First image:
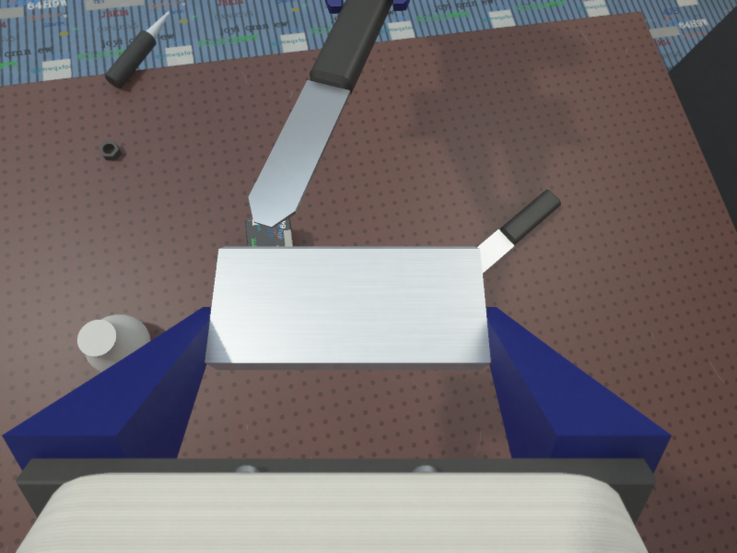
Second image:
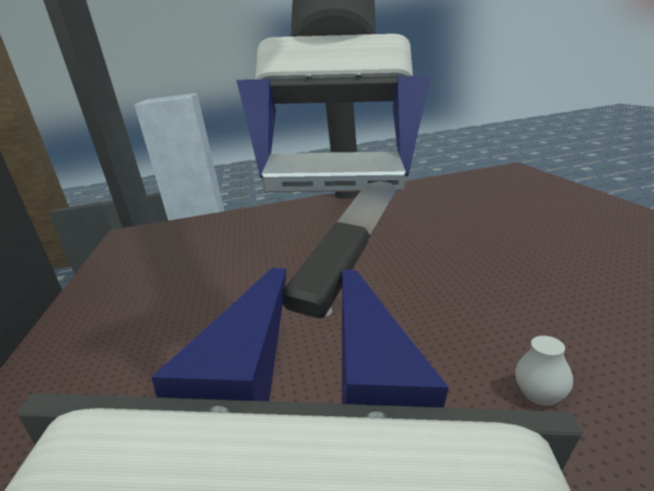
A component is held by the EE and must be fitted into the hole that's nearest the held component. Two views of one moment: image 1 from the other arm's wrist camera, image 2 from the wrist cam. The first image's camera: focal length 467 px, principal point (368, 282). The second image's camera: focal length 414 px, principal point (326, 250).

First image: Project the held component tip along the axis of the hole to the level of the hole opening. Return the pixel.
(260, 248)

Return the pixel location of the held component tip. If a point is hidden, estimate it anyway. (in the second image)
(384, 182)

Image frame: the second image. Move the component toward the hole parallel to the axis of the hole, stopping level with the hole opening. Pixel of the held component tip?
(383, 177)

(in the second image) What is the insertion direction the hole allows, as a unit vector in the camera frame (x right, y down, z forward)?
[0.03, -0.52, 0.86]

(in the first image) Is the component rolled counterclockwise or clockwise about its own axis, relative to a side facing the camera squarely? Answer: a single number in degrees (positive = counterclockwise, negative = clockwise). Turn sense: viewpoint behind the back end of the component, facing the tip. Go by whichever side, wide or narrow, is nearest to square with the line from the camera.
-25.0

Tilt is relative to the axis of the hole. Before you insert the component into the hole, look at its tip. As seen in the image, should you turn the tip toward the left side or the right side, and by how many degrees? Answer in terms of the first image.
The right side, 18.6 degrees

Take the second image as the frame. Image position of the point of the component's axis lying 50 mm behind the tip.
(359, 220)

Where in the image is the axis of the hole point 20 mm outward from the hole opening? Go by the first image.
(267, 201)

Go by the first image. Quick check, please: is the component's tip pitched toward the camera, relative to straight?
No

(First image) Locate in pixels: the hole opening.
(263, 252)

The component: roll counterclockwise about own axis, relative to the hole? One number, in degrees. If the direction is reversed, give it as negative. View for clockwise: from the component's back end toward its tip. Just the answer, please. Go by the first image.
-2.7

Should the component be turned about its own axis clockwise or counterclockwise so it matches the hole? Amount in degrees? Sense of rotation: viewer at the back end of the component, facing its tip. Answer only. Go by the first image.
counterclockwise, 2.7 degrees

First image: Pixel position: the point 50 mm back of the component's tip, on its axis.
(316, 113)

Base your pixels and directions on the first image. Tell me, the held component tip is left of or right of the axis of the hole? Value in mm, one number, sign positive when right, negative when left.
-0.9

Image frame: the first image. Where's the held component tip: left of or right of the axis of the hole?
left

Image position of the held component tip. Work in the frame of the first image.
(262, 224)

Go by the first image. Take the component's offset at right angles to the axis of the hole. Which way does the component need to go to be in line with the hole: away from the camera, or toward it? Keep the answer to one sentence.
It needs to go away from the camera.

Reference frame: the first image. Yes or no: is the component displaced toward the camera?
Yes

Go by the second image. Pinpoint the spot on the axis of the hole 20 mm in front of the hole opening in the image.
(386, 196)

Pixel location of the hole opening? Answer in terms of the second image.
(383, 182)

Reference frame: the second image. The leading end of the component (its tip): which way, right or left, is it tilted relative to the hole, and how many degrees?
Right, 18.5°

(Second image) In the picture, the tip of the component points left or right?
right
